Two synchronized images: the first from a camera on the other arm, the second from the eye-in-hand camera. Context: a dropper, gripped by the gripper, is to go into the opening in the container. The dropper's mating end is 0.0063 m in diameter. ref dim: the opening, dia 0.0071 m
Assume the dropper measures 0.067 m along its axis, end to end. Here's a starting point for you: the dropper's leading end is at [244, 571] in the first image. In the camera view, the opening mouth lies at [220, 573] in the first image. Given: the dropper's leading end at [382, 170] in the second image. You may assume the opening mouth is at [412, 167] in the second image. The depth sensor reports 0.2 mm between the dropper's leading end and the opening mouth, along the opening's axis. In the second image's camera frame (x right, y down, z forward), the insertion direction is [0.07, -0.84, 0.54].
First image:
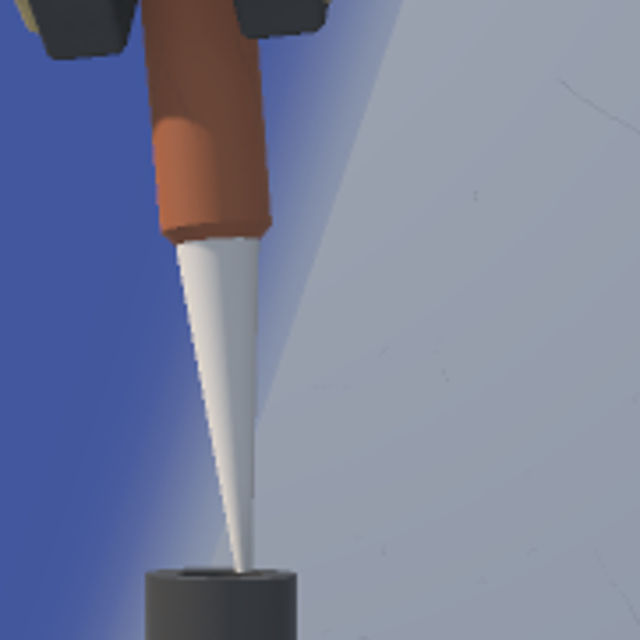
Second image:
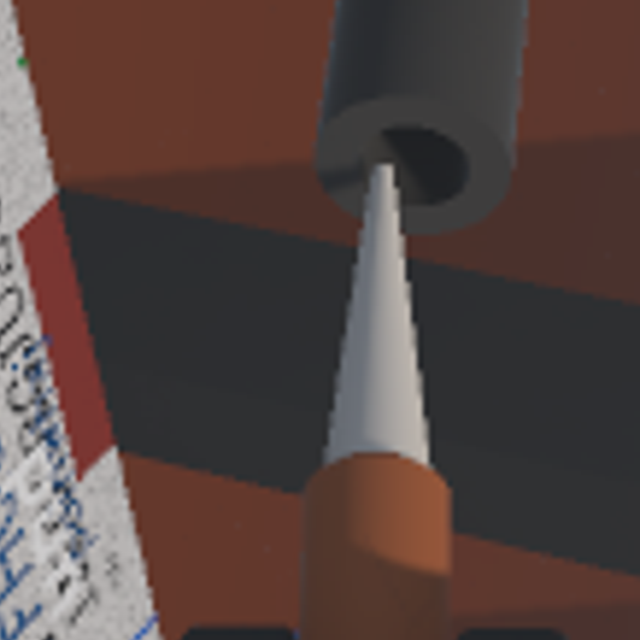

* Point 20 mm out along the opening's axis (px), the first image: [219, 303]
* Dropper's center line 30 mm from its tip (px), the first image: [210, 157]
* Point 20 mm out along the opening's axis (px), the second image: [381, 424]
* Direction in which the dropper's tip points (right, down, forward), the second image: [-0.01, -0.84, 0.54]
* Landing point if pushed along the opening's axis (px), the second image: [382, 168]
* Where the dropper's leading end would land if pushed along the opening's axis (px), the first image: [244, 574]
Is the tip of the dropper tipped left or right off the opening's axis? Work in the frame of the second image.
Left
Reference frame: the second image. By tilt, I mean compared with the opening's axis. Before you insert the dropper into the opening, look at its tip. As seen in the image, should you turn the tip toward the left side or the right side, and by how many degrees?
The right side, 5 degrees
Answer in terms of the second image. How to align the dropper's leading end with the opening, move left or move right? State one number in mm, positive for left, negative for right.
-1.8
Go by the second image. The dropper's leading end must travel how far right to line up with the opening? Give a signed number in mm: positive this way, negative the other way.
1.8
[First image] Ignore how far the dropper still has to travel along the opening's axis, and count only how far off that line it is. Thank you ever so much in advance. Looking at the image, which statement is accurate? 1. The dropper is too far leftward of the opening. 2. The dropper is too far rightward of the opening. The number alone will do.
2
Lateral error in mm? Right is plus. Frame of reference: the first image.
1.8 mm
